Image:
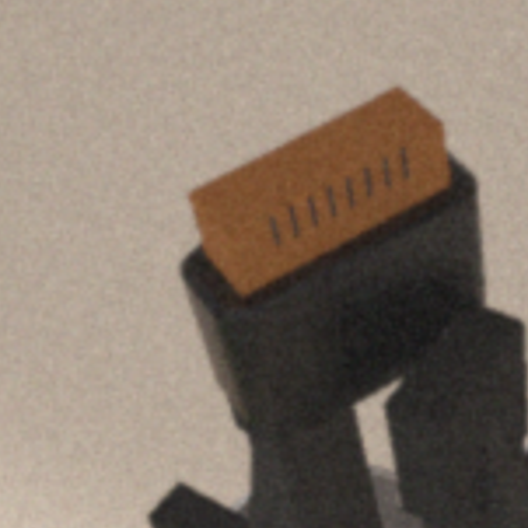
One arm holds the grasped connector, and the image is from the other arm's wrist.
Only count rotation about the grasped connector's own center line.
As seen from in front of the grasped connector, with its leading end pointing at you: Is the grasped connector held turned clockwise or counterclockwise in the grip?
clockwise
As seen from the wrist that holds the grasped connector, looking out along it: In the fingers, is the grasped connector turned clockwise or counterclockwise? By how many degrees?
23° counterclockwise
